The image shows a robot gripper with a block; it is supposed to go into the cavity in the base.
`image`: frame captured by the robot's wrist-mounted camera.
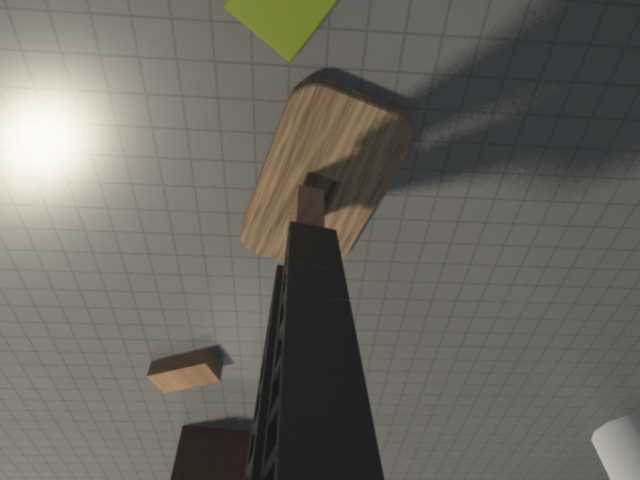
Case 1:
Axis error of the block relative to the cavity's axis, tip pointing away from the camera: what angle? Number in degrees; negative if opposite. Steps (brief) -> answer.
Tip at x=305, y=205
10 mm back along its center line: x=305, y=222
If it were straight, that would be at x=305, y=220
The difference has a component of 1.9 px further from the camera
At about 2.14 px/mm, that's 1.9 / 2.14 = 0.9 mm
Its back end leans asin(0.9 / 10) = 5° that way, so its tip points nearer to the camera
So: -5
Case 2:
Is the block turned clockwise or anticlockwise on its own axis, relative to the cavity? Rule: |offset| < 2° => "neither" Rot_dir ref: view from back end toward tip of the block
Anticlockwise
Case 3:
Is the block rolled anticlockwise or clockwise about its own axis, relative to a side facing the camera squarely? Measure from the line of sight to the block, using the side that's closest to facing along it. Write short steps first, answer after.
Across its tip, its midline runs from x=293, y=202 to x=318, y=207
Square to the camera, that would run from x=293, y=204 to x=318, y=205
So it's rolled about 12° clockwise
So: Clockwise
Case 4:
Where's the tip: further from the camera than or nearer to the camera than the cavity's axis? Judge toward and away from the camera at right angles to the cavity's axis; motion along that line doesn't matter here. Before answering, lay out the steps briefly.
Tip at x=305, y=205, cavity at x=314, y=199
Gap along the axis ≈ 3.1 mm
Pushed straight in, it lands at x=305, y=200
Its miss has a component of 1.6 px further from the camera
Scale that way ≈ 2.1 px/mm
Offset = 1.6 / 2.1 = 0.8 mm
So: Further
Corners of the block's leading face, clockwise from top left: x=298, y=184, x=324, y=190, x=312, y=224, x=288, y=219
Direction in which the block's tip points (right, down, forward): [0.00, -0.72, 0.70]
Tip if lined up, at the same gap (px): x=315, y=203
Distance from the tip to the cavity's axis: 3.7 mm
